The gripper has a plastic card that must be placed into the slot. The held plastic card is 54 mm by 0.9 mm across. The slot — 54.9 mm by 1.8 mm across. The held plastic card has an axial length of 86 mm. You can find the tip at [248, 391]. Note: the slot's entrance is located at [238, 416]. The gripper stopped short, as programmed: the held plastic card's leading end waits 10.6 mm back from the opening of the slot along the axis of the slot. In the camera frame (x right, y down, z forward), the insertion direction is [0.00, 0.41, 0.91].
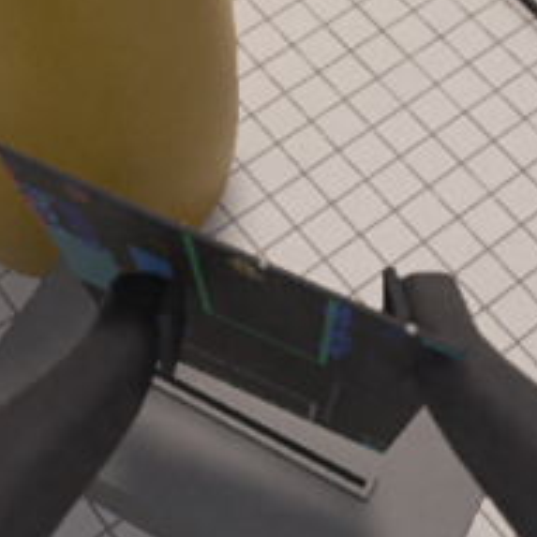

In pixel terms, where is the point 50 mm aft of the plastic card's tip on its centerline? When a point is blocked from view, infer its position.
[236, 327]
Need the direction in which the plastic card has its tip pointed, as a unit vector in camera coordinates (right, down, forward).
[0.00, 0.27, 0.96]
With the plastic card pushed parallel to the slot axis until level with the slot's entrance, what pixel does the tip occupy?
[250, 409]
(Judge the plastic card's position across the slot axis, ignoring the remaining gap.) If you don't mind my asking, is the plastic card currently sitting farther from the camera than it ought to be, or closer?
farther
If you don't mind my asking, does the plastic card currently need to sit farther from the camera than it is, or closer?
closer
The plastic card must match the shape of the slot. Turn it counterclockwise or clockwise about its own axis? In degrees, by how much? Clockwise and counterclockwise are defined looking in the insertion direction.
Clockwise, 4.4°
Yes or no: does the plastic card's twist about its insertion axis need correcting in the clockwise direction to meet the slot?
Yes
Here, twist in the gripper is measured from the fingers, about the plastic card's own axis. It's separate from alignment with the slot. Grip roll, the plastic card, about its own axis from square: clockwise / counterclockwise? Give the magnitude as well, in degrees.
Clockwise, 24.7°
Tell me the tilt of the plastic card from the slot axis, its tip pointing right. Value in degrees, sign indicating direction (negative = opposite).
1.0
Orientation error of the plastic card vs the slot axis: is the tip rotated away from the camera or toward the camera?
Away
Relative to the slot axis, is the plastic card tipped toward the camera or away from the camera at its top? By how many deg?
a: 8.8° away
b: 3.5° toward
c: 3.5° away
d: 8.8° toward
d
